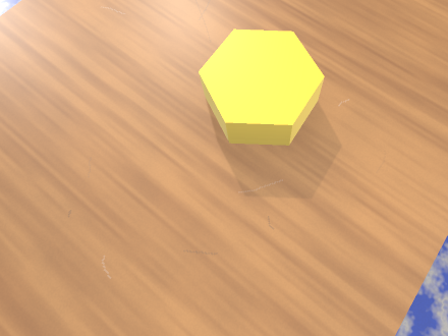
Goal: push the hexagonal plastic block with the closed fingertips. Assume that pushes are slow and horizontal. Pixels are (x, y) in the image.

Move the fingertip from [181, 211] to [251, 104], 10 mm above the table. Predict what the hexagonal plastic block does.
It slides along with almost no turn.
